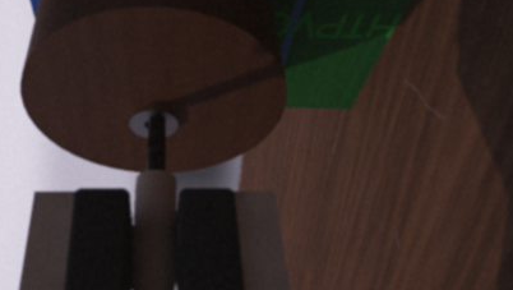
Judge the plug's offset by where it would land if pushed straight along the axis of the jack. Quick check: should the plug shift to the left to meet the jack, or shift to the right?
It should shift to the left.
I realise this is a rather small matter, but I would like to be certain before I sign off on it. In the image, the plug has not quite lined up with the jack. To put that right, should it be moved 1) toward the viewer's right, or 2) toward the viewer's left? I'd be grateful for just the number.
2
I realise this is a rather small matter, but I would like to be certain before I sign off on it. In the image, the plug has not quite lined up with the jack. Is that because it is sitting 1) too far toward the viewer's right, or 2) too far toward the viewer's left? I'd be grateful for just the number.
1
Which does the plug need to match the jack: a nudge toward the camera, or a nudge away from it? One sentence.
It needs a nudge away from the camera.
